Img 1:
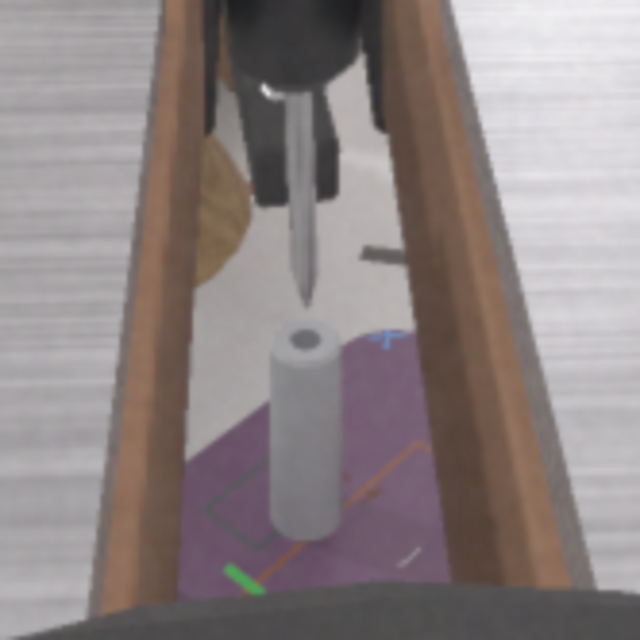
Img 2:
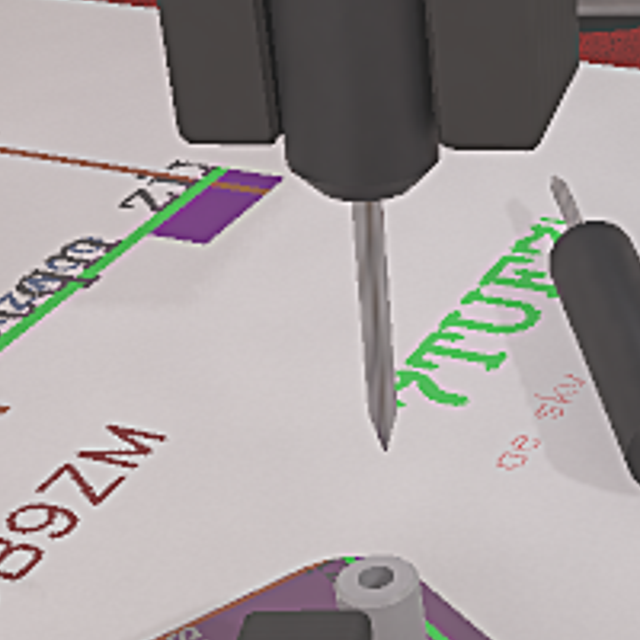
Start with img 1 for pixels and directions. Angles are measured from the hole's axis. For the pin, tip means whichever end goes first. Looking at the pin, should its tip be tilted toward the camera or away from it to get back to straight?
toward

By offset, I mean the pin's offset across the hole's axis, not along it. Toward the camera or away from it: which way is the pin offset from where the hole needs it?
Toward

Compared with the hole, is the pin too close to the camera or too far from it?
Too close

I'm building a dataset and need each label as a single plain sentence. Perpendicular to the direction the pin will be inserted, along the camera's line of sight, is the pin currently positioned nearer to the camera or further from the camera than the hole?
It is positioned nearer to the camera.

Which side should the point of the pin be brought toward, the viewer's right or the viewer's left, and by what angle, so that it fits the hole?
The viewer's left, 2.0°
